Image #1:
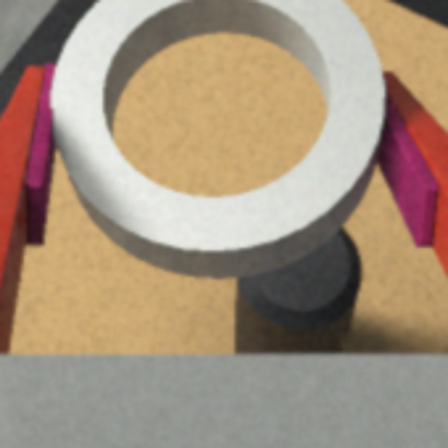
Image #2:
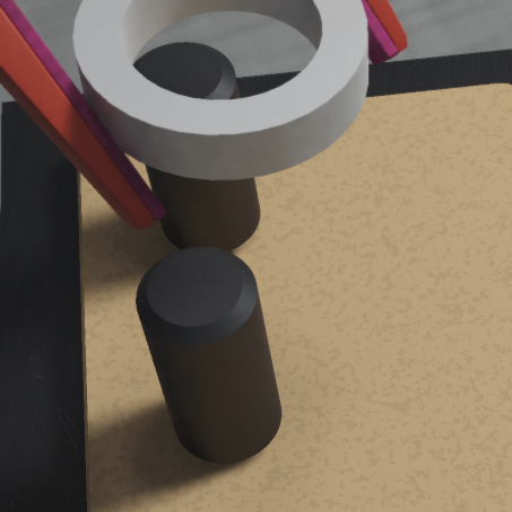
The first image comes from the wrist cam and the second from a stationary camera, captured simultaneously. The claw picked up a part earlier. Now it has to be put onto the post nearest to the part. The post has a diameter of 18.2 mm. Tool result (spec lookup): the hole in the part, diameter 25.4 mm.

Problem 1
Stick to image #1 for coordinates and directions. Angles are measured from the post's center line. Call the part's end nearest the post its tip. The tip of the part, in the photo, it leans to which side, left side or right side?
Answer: right

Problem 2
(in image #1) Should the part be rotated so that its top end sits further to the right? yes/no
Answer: yes

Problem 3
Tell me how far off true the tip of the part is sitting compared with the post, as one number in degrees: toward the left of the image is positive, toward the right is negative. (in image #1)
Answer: -4°

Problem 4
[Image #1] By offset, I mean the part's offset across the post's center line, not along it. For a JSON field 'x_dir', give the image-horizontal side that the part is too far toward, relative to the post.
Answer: left

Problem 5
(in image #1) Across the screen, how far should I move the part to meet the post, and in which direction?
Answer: 11.4 mm to the right

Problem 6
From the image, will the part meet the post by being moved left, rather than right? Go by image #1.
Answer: No
